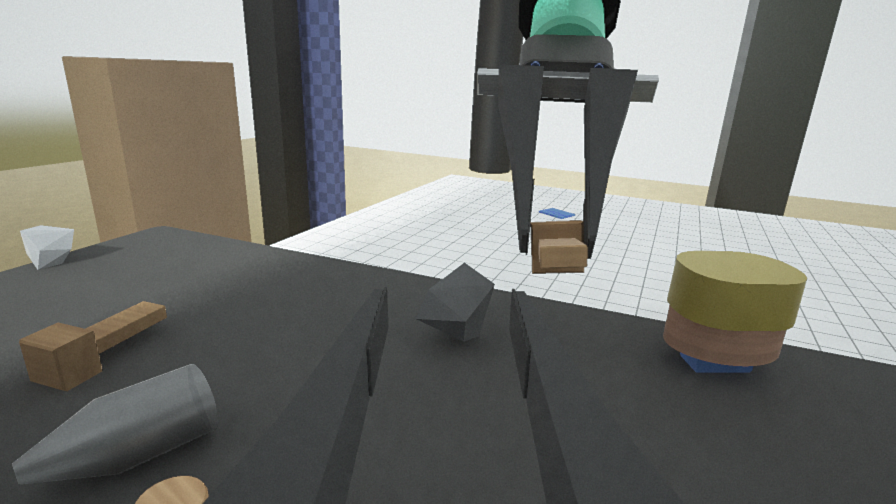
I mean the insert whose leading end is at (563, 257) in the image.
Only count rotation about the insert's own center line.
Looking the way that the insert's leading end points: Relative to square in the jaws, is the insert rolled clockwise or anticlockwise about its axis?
Clockwise
